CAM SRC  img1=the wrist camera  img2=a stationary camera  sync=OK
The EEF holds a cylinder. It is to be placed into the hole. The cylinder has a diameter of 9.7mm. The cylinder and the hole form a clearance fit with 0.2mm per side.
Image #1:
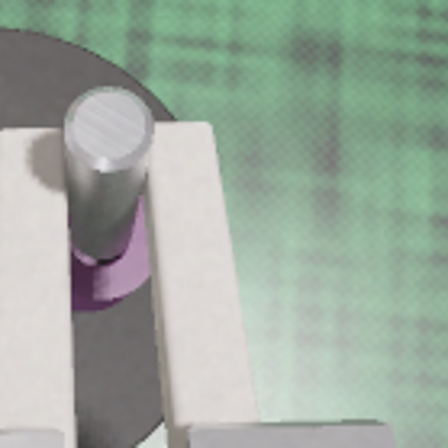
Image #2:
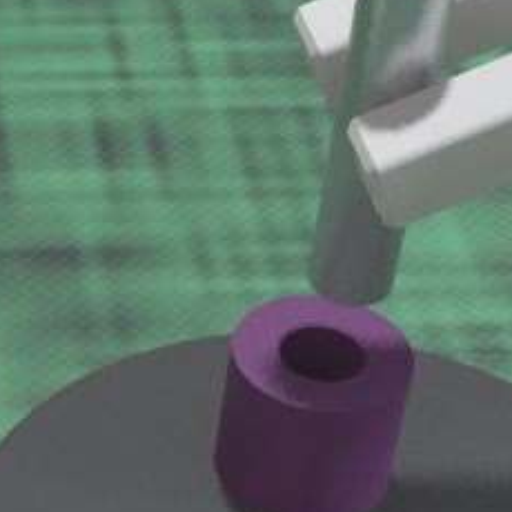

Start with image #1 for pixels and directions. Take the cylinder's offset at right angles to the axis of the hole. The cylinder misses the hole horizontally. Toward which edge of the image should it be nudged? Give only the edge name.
right
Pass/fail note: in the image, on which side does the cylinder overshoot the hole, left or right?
Left
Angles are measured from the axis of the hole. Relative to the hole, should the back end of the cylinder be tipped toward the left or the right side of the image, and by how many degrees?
Toward the right side, 6 degrees
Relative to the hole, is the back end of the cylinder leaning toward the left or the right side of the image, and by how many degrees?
Toward the left side, 6 degrees
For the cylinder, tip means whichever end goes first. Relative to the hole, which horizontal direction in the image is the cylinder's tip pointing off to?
Right
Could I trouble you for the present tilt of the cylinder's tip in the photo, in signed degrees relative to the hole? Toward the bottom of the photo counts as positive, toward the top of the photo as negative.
+3°
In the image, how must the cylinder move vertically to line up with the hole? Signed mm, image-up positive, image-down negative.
+1.2 mm
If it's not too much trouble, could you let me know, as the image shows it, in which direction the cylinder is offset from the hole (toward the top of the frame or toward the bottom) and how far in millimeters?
Toward the bottom of the frame, 1.2 mm
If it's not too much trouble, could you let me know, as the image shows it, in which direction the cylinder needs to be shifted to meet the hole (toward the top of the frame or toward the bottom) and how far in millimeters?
Toward the top of the frame, 1.2 mm
